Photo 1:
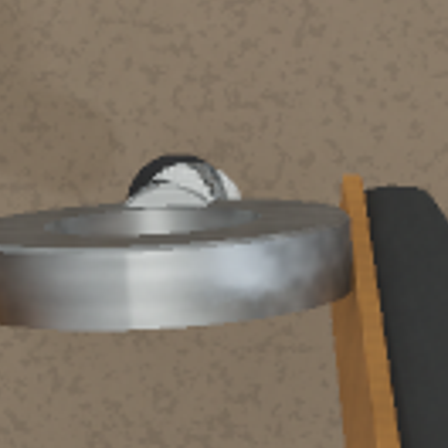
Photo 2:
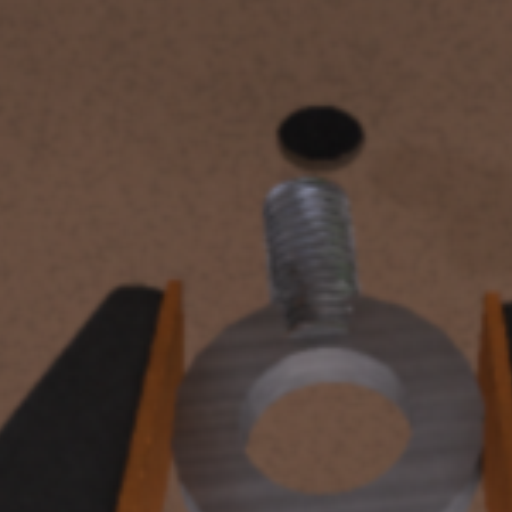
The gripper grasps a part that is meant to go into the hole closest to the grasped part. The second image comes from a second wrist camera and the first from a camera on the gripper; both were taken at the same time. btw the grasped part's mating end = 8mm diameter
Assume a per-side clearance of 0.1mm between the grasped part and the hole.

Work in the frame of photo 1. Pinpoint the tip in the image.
[192, 212]
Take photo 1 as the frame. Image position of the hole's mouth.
[178, 204]
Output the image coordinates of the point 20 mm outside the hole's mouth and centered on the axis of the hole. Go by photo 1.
[172, 264]
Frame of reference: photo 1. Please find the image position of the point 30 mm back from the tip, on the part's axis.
[144, 269]
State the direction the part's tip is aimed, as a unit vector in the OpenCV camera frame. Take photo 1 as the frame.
[0.09, -0.16, 0.98]
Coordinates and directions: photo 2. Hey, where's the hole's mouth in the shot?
[320, 139]
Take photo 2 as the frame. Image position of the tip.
[305, 203]
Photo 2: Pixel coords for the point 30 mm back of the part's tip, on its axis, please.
[333, 488]
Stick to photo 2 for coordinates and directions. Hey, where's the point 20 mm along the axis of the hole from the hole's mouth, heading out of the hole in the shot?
[317, 294]
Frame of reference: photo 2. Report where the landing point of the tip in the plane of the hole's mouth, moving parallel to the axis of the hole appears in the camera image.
[307, 147]
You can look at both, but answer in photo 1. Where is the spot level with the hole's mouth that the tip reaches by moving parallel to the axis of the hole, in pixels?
[193, 191]
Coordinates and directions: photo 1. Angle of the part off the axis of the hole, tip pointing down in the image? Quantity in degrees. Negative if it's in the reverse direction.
6
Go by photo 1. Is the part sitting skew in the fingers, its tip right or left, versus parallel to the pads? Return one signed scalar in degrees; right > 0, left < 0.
6
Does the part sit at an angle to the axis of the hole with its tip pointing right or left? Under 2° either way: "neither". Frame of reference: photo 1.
Right
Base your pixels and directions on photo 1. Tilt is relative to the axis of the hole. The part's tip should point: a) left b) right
a
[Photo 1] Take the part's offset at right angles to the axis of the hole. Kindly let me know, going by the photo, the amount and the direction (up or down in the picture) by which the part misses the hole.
Up, 1.0 mm
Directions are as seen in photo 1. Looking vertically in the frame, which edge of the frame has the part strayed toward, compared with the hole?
The top edge
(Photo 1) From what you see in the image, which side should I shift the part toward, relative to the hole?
The left
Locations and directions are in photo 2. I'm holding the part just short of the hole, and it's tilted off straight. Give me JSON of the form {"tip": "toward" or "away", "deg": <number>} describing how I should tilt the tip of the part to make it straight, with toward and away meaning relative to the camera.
{"tip": "away", "deg": 6}
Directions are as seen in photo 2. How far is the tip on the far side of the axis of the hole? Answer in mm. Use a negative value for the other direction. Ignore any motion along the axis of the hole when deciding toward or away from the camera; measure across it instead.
1.1
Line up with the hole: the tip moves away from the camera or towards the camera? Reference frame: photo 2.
Towards
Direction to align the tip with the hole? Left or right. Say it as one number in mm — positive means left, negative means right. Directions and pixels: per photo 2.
-1.2
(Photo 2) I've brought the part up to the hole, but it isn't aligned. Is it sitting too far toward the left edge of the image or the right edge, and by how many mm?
The left edge, 1.2 mm
